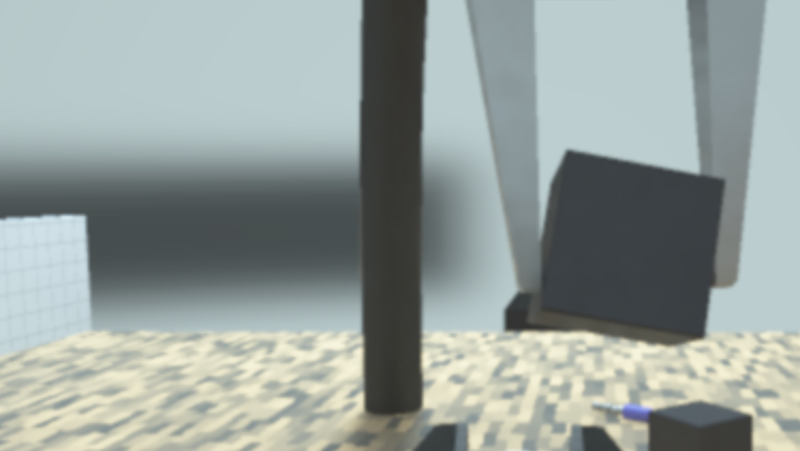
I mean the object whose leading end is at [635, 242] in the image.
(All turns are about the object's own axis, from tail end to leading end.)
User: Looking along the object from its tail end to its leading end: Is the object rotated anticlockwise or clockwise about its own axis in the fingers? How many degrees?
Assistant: 12 deg anticlockwise
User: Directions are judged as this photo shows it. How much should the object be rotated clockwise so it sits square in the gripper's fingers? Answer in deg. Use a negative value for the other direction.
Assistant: -12
